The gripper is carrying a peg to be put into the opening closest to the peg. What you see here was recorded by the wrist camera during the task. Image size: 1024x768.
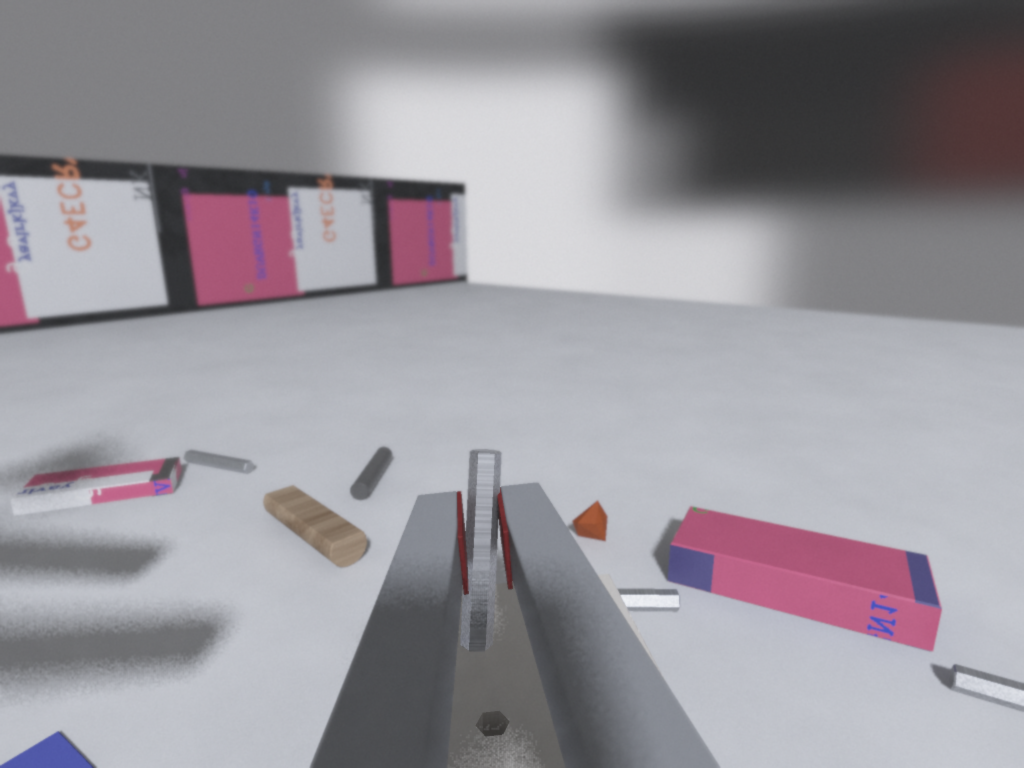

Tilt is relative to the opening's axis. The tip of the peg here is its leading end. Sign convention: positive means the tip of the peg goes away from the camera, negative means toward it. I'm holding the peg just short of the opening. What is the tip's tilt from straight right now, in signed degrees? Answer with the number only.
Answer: -16
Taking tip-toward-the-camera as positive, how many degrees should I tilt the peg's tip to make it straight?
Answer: -16 degrees
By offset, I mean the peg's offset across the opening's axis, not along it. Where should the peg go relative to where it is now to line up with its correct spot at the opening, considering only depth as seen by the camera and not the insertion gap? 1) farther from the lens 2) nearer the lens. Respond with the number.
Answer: 2
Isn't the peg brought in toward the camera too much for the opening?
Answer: No
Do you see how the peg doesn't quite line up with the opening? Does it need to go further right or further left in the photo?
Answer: It needs to go further right.
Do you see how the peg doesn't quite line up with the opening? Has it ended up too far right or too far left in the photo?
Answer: It's ended up too far left.
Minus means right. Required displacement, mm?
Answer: -3.2 mm
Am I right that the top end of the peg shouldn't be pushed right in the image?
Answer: Yes
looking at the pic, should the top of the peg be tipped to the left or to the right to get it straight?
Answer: left
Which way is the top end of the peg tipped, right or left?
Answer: It's tipped right.
